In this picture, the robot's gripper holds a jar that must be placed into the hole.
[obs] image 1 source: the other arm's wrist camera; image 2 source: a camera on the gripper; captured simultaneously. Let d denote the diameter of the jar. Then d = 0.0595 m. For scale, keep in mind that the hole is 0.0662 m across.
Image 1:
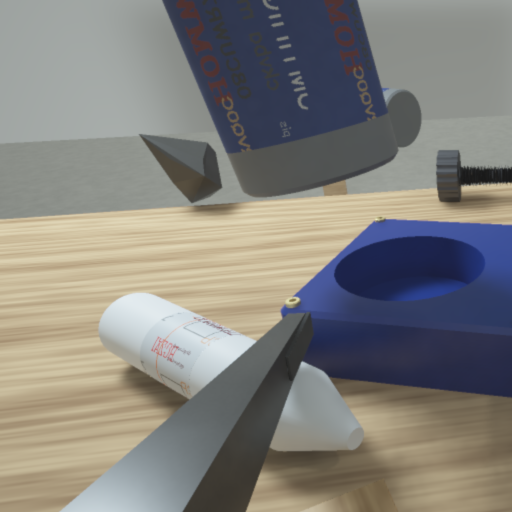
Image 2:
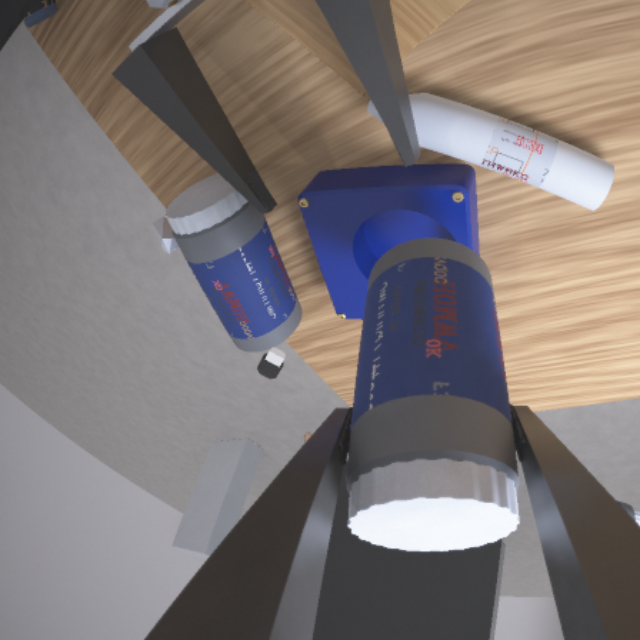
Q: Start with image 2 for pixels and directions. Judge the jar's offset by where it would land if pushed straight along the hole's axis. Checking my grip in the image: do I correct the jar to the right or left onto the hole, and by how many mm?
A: Left, 17.2 mm
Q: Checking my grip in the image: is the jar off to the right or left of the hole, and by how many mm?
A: Right, 17.2 mm
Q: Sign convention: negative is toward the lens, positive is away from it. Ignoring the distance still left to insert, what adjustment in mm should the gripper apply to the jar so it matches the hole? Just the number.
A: 24.0
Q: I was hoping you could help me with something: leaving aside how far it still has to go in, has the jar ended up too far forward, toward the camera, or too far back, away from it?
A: forward
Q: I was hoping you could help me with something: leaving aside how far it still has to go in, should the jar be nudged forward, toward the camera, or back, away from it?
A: back
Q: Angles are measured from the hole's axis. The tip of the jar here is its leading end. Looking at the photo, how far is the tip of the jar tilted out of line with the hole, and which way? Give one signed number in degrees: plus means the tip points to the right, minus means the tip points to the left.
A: -10.7°
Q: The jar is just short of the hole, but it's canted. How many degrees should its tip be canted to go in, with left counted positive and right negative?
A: -10.7°
